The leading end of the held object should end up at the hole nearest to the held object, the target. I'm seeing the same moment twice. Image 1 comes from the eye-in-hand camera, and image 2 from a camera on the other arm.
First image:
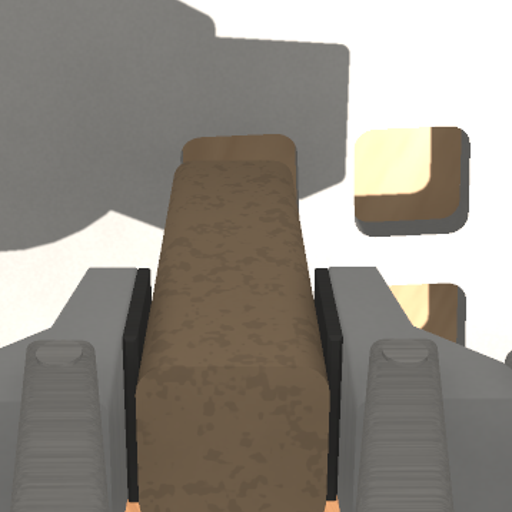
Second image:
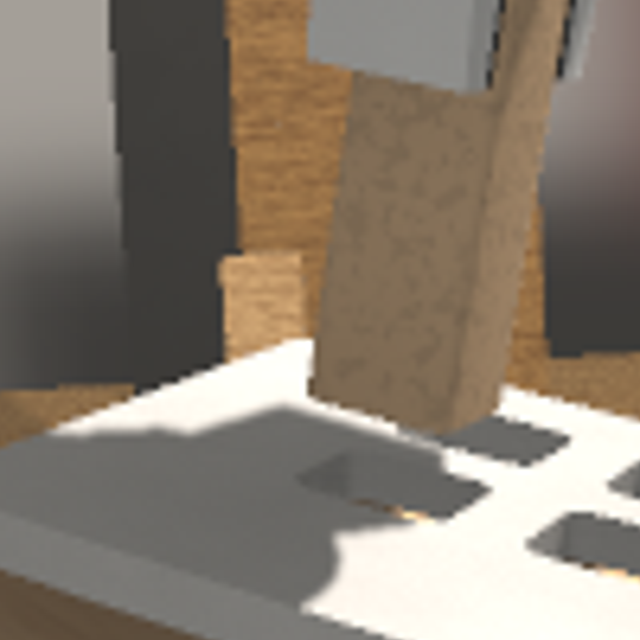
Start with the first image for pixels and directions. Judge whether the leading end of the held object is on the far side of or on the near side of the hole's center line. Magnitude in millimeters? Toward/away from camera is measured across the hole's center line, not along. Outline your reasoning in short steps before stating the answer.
The first image: tip at [233, 215], hole at [240, 190]
The second image: tip at [404, 401], hole at [395, 484]
Let g be the gap along the axis, d the offset away from the first image's camera, and s the offset to the right in the first image
s ≈ -1.4 mm
In the first image it looks 4.4 mm out along the axis: 0.37 g + 0.93 d + 0.01 s = 4.4
In the second image it looks 10.8 mm out along the axis: 0.95 g - 0.12 d + 0.28 s = 10.8
Solving: g = 11.8 mm, d = 0.1 mm
=> Far side, 0.1 mm
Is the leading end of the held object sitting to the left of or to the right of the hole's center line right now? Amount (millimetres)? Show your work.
Tip at [233, 215], hole at [240, 190]
Gap along the axis ≈ 11.8 mm
Pushed straight in, it lands at [232, 190]
Its miss has a component of 7.6 px left
Scale that way ≈ 5.32 px/mm
Offset = 7.6 / 5.32 = 1.4 mm
=> Left, 1.4 mm
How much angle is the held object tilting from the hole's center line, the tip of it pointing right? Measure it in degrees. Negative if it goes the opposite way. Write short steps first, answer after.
Tip at [233, 215]
50 mm back along its center line: [232, 377]
If it were straight, that would be at [233, 379]
The difference has a component of 0.5 px left
At about 8.14 px/mm, that's 0.5 / 8.14 = 0.1 mm
Its back end leans asin(0.1 / 50) = 0° that way
=> 0
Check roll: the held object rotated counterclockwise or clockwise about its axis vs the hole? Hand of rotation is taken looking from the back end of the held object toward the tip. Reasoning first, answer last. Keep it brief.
Across its tip, its midline runs from [174, 215] to [291, 215]
Matched to the hole, that would run from [174, 218] to [291, 213]
So it's rolled about 3° clockwise
=> Clockwise
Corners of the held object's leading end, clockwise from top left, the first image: [173, 160], [292, 160], [290, 269], [175, 269]
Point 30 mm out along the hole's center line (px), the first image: [242, 262]
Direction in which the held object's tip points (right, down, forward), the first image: [-0.02, -0.27, 0.96]
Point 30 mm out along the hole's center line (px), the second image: [430, 264]
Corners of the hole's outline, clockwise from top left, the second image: [284, 481], [355, 446], [501, 487], [438, 526]
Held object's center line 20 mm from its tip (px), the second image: [427, 251]
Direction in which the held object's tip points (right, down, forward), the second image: [-0.16, 0.97, 0.20]
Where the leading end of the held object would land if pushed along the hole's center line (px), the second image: [390, 487]
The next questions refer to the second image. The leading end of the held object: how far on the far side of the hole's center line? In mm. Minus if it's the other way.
-1.3
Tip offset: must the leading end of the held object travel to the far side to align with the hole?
Yes
